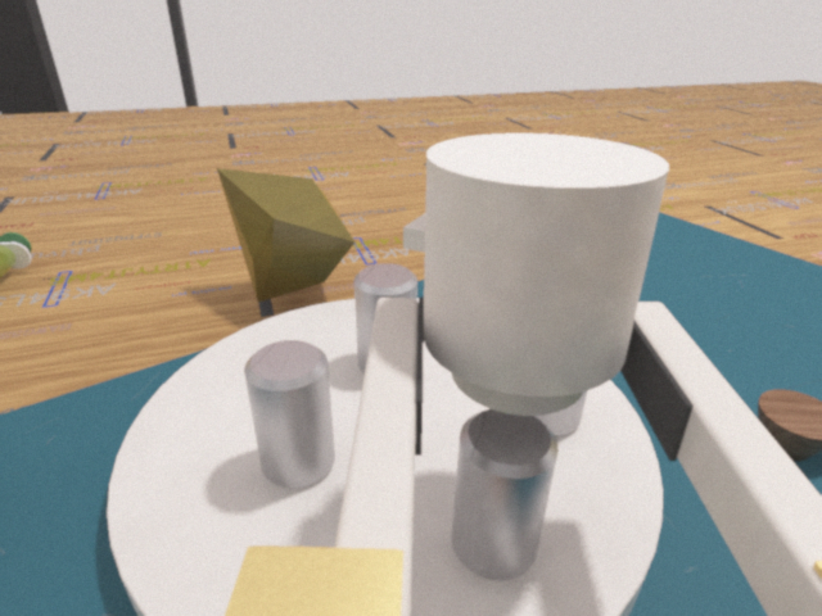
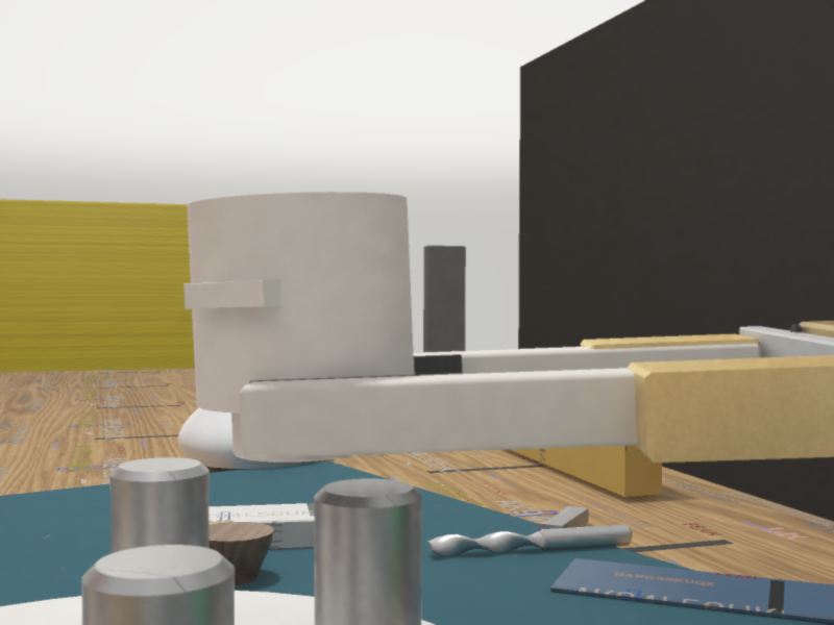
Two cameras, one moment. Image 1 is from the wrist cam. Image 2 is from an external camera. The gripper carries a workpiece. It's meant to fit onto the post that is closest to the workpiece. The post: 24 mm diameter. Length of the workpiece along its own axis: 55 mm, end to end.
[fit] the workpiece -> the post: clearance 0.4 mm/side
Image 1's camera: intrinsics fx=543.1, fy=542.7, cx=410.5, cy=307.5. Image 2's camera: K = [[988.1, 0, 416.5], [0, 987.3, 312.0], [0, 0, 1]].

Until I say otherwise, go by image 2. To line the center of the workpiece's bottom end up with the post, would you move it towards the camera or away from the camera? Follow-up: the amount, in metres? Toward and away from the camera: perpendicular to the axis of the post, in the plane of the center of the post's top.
towards, 0.004 m
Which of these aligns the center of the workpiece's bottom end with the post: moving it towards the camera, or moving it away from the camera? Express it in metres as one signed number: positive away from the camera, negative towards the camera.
-0.004
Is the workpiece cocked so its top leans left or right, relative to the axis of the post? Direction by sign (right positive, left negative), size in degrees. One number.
-2.5
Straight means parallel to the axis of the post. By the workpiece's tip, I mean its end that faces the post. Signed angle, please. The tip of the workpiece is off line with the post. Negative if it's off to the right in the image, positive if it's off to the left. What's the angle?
-2.5°
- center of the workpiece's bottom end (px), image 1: [516, 373]
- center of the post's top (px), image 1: [509, 434]
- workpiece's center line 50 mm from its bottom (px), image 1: [539, 181]
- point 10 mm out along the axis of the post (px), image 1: [513, 402]
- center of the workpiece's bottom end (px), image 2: [309, 448]
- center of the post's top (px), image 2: [368, 487]
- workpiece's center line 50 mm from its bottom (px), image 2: [299, 227]
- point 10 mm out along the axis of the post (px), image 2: [368, 442]
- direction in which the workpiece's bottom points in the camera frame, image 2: [0.04, 1.00, 0.03]
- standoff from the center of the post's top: 0.008 m
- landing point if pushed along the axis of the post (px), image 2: [309, 484]
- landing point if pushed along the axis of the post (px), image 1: [513, 398]
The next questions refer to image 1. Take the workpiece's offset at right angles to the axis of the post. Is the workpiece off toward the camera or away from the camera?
away from the camera
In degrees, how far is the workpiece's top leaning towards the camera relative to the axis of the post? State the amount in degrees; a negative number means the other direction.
-2.3
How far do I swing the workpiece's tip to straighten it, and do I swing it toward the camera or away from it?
2.3°, away from the camera
